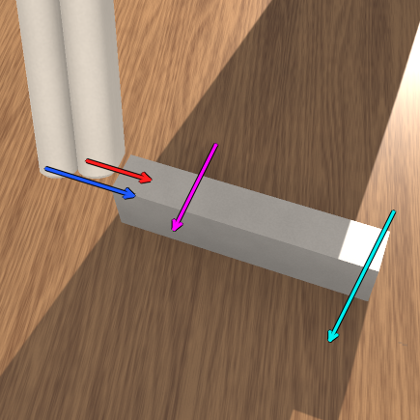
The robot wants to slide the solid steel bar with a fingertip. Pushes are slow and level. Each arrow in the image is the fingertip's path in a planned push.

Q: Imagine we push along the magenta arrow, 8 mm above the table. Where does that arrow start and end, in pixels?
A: From [215, 144] to [174, 229]

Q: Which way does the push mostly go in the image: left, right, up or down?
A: down

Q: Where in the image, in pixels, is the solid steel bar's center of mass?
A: [247, 226]

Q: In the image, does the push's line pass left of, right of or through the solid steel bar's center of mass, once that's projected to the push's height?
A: Left of it

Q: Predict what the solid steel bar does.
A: It slides, and turns counterclockwise by about 25° (seen from above).
